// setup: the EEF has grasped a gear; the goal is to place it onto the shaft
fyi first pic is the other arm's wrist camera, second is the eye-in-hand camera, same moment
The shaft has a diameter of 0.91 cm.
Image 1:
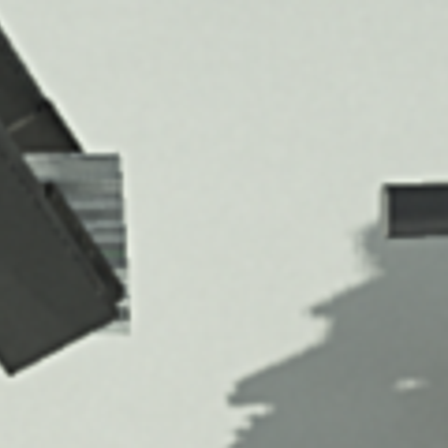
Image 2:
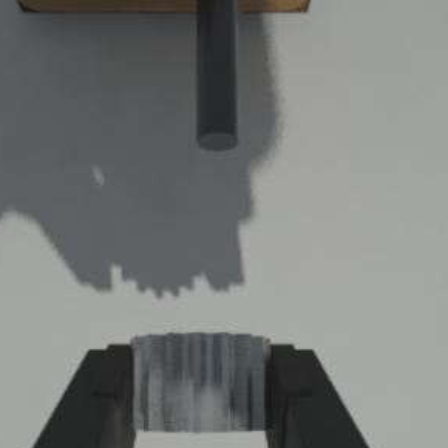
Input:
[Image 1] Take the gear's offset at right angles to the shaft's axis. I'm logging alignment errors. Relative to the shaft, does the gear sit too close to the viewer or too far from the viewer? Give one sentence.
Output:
It sits too far from the viewer.
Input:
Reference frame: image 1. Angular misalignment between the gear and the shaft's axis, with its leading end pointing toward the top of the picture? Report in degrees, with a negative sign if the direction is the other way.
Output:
0
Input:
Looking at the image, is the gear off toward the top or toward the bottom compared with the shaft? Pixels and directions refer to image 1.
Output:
It's off toward the bottom of the image.
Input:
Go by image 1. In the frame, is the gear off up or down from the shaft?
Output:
down
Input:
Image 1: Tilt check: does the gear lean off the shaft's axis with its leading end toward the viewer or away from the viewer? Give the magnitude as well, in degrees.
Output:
0°
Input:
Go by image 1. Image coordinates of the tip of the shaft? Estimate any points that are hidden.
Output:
(383, 211)
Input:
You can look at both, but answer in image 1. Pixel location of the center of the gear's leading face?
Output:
(124, 243)
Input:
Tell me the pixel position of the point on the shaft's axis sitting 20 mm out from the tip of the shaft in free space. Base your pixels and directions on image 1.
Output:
(260, 217)
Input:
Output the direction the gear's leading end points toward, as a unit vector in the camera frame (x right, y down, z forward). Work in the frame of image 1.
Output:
[0.99, -0.06, 0.13]
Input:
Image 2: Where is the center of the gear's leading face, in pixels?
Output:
(200, 339)
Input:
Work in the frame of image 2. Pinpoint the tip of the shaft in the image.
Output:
(217, 142)
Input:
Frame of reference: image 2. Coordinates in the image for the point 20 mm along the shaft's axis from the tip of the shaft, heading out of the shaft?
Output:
(218, 233)
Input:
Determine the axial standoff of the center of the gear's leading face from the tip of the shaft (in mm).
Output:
42
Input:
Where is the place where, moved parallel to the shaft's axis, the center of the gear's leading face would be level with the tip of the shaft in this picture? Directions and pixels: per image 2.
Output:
(200, 152)
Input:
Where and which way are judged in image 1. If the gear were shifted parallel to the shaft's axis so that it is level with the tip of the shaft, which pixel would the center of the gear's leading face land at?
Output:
(378, 231)
